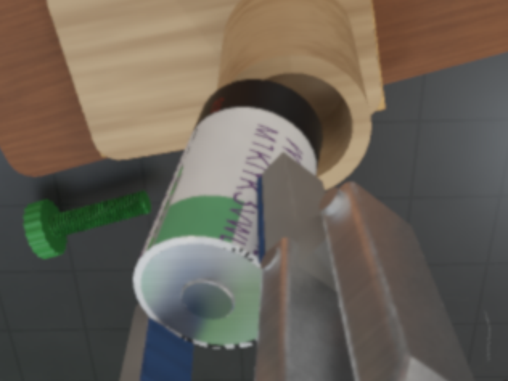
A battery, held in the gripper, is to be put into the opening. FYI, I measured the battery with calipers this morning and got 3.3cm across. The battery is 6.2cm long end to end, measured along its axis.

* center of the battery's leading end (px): (260, 132)
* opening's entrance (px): (291, 129)
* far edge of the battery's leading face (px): (263, 182)
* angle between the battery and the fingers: 15°
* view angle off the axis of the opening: 27°
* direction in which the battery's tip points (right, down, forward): [0.20, -0.66, 0.73]
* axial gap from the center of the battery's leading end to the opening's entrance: 11.0 mm
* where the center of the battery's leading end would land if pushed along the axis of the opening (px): (260, 114)
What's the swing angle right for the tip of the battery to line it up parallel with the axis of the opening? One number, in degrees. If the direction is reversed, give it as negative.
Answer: -10
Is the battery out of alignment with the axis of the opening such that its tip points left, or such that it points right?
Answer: right
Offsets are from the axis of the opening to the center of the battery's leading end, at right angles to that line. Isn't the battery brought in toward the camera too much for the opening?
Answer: Yes
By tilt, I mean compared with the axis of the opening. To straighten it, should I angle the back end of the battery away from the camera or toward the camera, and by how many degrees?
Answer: Toward the camera, 7 degrees
